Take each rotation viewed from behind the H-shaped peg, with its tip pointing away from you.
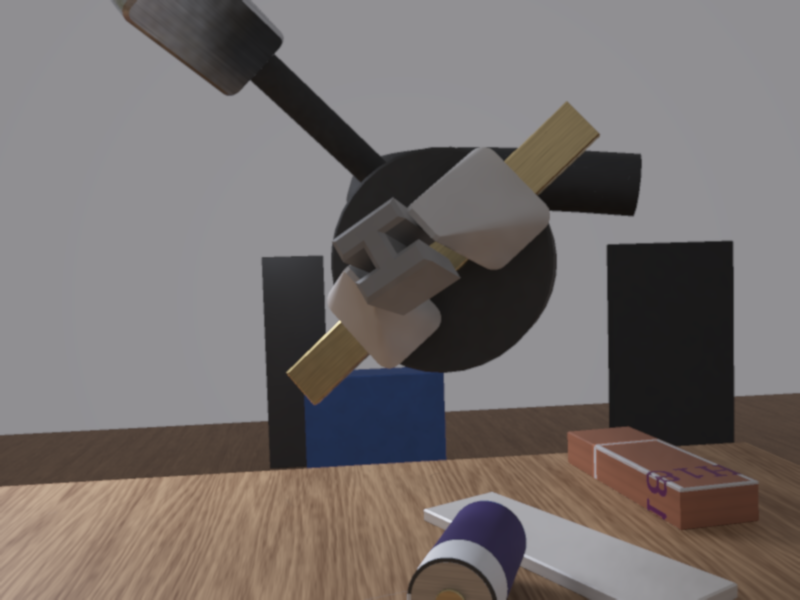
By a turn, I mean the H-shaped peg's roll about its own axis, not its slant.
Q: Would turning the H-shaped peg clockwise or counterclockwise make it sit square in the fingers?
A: Clockwise
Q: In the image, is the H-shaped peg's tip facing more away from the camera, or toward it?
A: Toward
